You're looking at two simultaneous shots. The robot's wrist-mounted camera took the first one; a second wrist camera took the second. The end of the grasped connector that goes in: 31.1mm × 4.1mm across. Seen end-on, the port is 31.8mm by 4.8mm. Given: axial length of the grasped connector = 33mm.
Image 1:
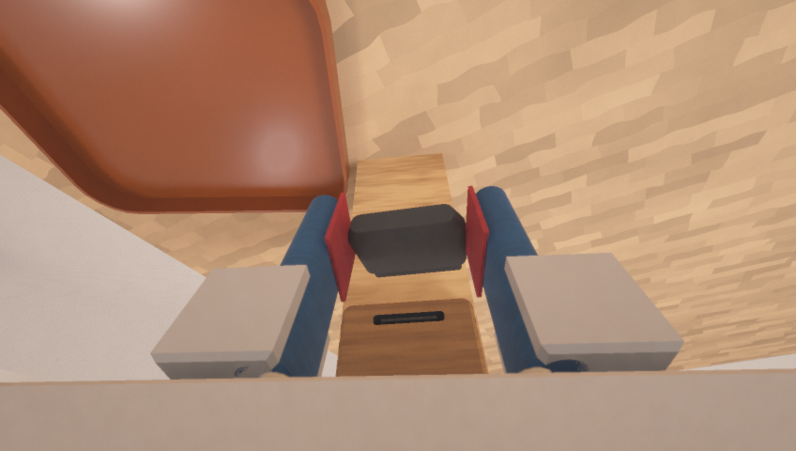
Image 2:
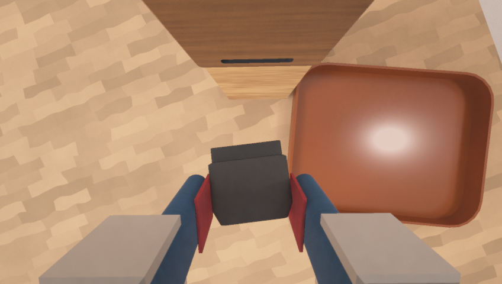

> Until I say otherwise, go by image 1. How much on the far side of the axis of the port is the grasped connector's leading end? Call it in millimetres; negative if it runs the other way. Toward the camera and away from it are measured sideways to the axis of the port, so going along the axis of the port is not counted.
0.1

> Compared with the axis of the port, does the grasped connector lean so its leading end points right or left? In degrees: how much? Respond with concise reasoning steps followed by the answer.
Leading end at x=417, y=268
30 mm back along its center line: x=402, y=223
If it were straight, that would be at x=414, y=208
The difference has a component of 12.8 px left
At about 3.52 px/mm, that's 12.8 / 3.52 = 3.6 mm
Its rear end leans asin(3.6 / 30) = 7° that way, so its leading end points right
So: Right, 7°

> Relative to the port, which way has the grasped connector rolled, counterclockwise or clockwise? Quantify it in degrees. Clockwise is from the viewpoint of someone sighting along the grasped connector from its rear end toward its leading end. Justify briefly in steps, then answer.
Across its leading end, its midline runs from x=375, y=272 to x=461, y=264
Matched to the port, that would run from x=375, y=274 to x=461, y=263
So it's rolled about 2° clockwise
So: Clockwise, 2°

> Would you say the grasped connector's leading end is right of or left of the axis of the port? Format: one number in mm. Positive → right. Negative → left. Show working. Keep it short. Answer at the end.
Leading end at x=417, y=268, port at x=408, y=317
Gap along the axis ≈ 36.9 mm
Pushed straight in, it lands at x=420, y=316
Its miss has a component of 12.2 px right
Scale that way ≈ 2.25 px/mm
Offset = 12.2 / 2.25 = 5.4 mm
So: 5.4

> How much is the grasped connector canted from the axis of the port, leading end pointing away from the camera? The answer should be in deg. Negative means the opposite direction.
9

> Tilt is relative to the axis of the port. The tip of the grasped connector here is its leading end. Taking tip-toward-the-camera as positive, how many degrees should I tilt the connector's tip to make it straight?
9 degrees
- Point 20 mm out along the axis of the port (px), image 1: x=405, y=294
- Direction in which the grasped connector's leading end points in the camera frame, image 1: [0.19, 0.54, 0.82]
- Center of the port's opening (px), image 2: x=256, y=60
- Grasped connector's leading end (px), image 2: x=245, y=144
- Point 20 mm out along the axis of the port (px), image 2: x=257, y=106
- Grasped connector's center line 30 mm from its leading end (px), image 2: x=253, y=213
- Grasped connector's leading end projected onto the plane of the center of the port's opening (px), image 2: x=244, y=61
